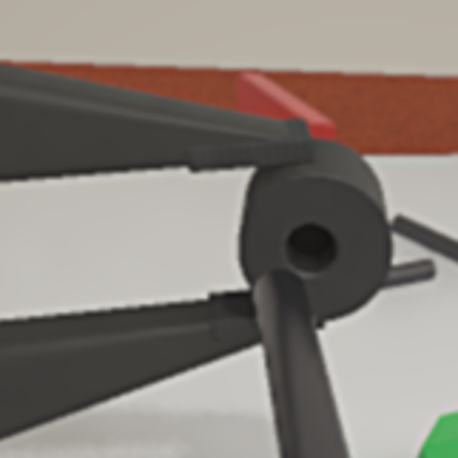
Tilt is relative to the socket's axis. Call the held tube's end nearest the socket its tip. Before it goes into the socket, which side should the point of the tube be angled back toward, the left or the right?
It should be angled back toward the right.
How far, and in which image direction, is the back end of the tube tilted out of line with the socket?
6° to the right
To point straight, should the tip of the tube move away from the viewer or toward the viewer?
toward
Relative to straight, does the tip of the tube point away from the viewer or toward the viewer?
away
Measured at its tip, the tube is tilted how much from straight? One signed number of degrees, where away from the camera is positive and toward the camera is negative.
+2°
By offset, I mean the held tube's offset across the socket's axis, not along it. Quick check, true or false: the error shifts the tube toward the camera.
False
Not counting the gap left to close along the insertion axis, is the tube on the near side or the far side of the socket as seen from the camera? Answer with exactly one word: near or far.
far
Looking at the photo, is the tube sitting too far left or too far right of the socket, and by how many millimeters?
Too far left, 6.7 mm
